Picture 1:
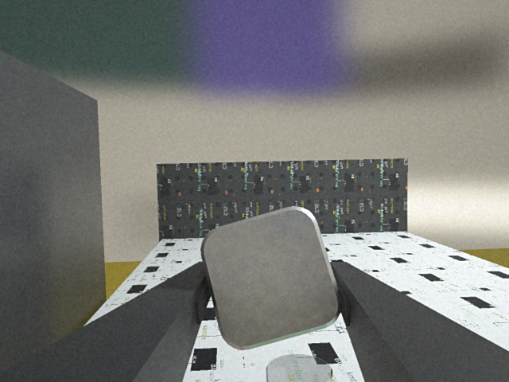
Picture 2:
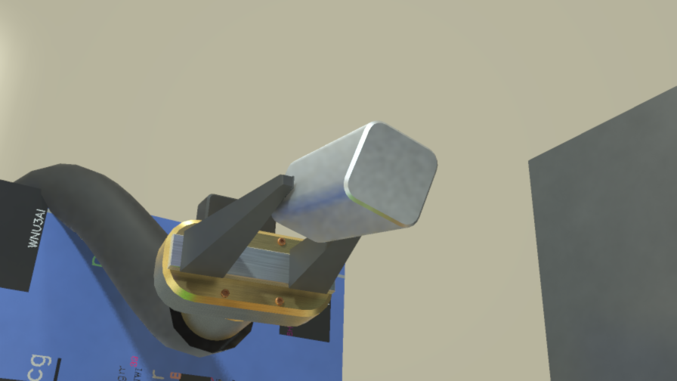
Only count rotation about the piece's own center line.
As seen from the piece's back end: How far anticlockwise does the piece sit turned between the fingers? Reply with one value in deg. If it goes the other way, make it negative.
15.7
